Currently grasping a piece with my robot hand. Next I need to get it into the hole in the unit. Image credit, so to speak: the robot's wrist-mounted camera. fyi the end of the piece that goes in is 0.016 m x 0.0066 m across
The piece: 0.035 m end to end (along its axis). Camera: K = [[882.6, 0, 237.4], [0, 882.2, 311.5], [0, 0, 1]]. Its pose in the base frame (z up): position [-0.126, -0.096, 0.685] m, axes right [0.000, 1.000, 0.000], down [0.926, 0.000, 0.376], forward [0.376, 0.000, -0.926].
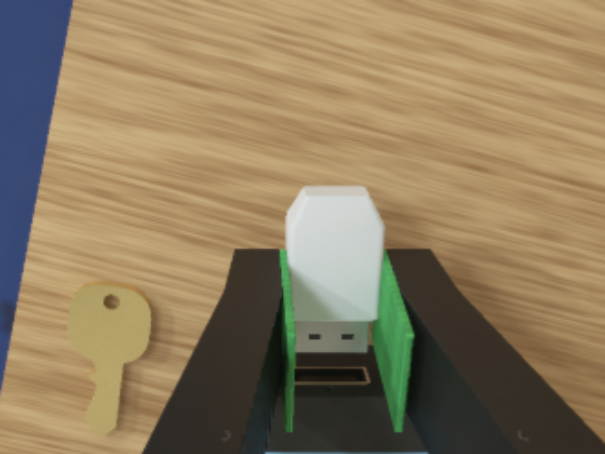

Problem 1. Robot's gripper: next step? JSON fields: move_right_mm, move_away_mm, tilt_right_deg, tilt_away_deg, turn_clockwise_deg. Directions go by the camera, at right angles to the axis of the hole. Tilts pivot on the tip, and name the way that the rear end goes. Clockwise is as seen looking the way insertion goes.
{"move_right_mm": 0.0, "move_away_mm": 0.3, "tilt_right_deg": 0, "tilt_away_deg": 0, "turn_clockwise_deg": 0}
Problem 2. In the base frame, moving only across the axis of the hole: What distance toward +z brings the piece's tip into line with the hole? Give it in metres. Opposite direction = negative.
-0.0003
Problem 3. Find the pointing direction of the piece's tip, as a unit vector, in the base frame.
[1.00, 0.00, -0.01]
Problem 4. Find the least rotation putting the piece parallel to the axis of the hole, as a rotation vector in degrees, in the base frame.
[0, 0, 0]
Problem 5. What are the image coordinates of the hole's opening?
(327,375)
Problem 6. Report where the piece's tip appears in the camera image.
(329,347)
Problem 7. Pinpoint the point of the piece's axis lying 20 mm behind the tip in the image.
(332,260)
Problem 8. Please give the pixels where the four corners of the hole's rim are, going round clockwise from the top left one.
(289,368), (363,368), (367,382), (291,382)
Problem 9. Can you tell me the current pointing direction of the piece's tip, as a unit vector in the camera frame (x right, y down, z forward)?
[0.00, 0.92, 0.38]
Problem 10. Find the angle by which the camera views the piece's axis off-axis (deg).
65
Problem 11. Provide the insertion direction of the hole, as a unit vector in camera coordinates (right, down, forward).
[0.00, 0.93, 0.38]
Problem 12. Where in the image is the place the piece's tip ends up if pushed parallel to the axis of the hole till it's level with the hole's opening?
(327,375)
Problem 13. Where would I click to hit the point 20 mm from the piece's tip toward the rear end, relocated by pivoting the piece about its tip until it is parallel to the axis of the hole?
(332,260)
